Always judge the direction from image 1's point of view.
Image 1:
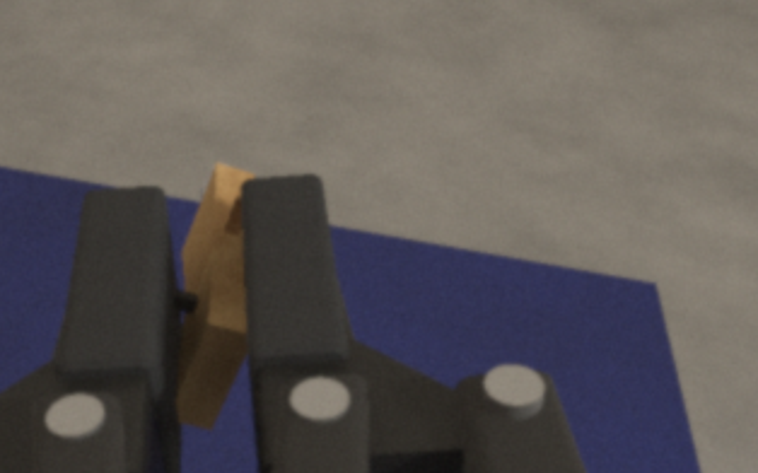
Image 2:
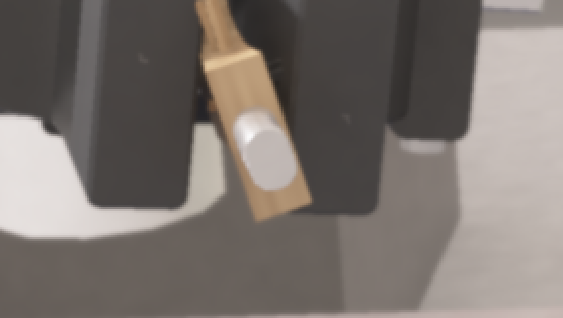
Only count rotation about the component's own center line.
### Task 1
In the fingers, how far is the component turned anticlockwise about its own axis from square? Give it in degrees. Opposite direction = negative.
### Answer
-23

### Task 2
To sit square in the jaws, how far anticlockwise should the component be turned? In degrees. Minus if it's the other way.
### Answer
23

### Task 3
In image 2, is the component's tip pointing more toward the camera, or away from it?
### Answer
toward
